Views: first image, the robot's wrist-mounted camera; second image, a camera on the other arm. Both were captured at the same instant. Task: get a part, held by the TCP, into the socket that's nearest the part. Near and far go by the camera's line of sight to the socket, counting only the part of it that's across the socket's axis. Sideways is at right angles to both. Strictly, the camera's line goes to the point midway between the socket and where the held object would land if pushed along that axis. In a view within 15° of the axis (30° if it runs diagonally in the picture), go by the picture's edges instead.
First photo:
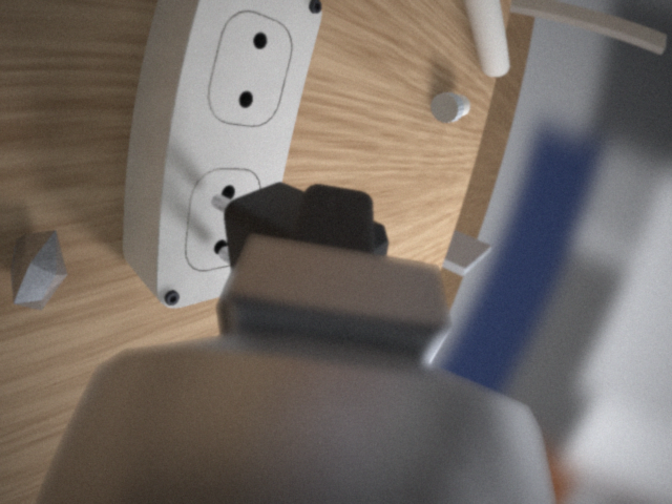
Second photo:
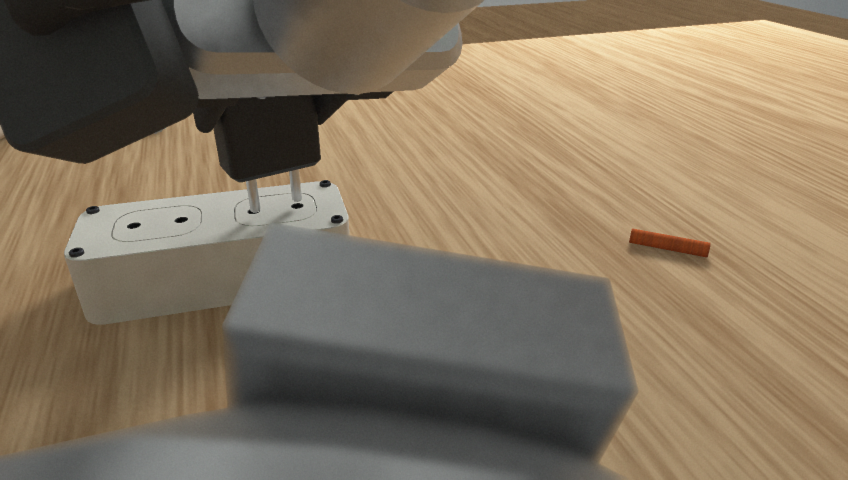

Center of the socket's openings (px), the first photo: [224, 220]
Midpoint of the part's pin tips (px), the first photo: [219, 227]
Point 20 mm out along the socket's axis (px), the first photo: [262, 244]
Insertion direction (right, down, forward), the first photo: [-0.77, -0.38, 0.51]
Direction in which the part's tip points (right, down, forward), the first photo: [-0.77, -0.38, 0.51]
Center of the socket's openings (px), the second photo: [275, 208]
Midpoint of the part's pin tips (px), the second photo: [276, 205]
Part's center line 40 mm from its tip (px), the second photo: [265, 117]
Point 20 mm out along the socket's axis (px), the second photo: [270, 167]
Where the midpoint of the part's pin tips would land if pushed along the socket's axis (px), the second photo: [277, 212]
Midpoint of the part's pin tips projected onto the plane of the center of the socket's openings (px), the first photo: [213, 223]
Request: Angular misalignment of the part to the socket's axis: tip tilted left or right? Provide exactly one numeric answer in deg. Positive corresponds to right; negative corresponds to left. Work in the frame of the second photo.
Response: 0
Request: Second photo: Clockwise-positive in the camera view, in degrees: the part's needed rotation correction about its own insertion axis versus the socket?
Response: 17°
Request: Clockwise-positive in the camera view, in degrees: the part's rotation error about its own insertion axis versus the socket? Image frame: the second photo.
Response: -17°
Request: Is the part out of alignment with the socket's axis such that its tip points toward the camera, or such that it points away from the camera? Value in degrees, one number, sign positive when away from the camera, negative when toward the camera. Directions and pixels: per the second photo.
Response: 0
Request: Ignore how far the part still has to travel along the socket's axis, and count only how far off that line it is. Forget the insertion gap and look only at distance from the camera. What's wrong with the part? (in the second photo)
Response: Too close to the camera.
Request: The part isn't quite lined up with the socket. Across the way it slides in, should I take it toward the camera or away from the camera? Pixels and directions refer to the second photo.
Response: away
